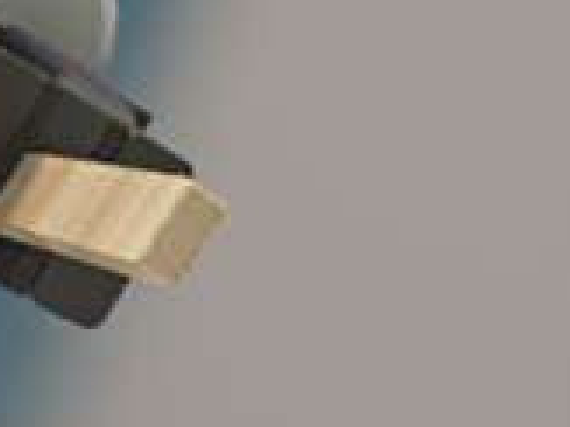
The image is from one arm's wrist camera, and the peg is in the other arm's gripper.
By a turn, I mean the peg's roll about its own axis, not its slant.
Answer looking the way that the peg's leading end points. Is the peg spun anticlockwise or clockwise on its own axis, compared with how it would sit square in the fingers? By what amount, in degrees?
6.7° anticlockwise
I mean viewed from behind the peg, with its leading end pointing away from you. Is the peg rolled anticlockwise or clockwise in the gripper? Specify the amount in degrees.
6.7° anticlockwise
